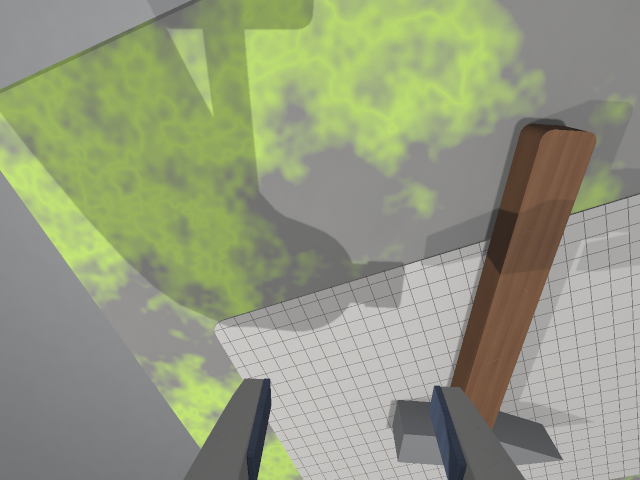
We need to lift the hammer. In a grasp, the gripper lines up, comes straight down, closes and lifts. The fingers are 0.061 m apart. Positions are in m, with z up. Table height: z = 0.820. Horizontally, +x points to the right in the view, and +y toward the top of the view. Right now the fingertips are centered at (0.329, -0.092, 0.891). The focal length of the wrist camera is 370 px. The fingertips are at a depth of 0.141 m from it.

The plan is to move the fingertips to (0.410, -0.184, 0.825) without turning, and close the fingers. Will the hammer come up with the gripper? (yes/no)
no

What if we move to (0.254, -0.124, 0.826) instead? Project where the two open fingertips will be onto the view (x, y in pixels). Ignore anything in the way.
(164, 341) and (268, 345)

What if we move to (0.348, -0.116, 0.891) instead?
(320, 436) and (470, 443)

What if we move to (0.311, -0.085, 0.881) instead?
(230, 358) and (383, 365)
